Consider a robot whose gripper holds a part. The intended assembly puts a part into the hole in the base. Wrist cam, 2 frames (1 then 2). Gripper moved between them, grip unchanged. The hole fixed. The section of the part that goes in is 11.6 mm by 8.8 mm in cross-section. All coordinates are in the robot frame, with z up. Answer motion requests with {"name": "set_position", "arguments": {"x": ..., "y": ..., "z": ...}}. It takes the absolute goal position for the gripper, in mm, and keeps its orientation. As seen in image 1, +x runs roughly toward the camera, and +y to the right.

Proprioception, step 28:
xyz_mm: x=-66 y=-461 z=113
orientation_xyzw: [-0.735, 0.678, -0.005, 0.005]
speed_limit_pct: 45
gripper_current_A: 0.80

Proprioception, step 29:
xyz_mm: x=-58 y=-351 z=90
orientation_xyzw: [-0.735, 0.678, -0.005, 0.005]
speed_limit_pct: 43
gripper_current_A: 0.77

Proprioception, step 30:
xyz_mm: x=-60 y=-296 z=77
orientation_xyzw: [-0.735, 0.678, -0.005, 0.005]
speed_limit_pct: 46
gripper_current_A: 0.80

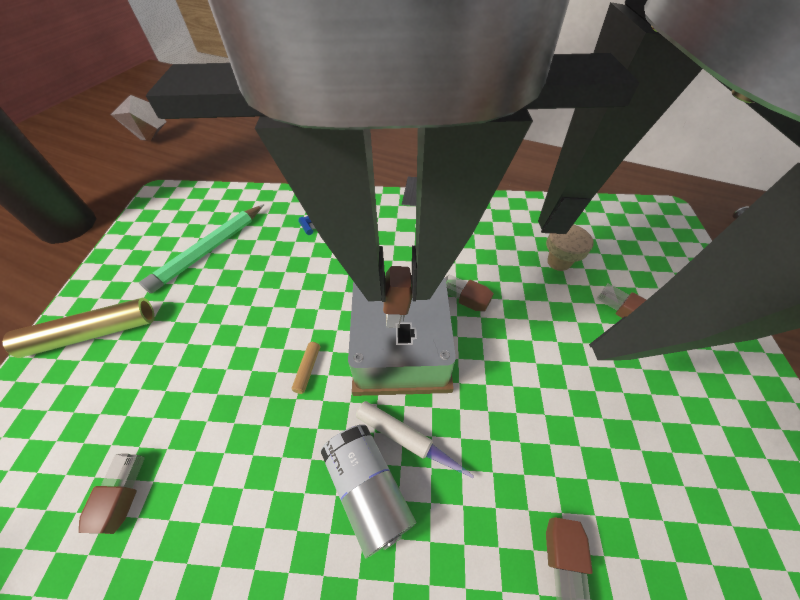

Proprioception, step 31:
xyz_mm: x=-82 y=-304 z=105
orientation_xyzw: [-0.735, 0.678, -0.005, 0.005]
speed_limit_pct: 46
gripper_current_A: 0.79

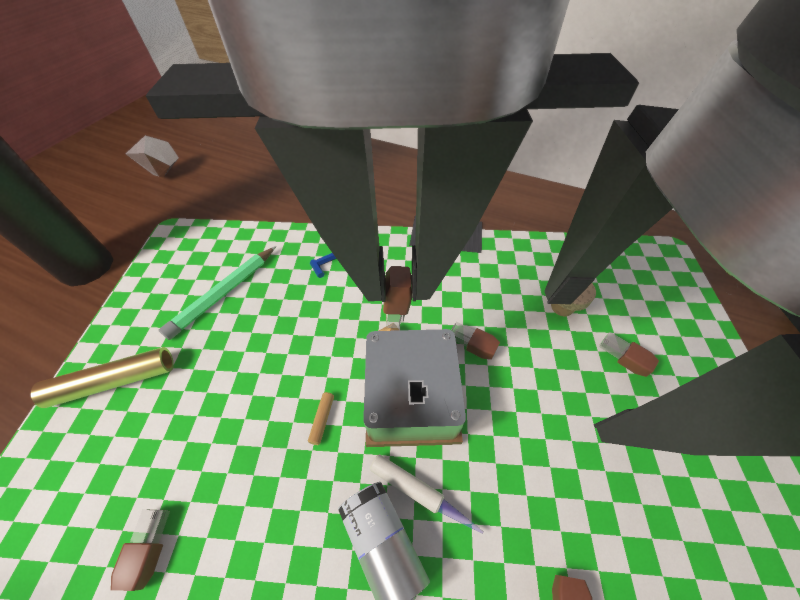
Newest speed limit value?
46%
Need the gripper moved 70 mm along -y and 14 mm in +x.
{"name": "set_position", "arguments": {"x": -68, "y": -374, "z": 105}}
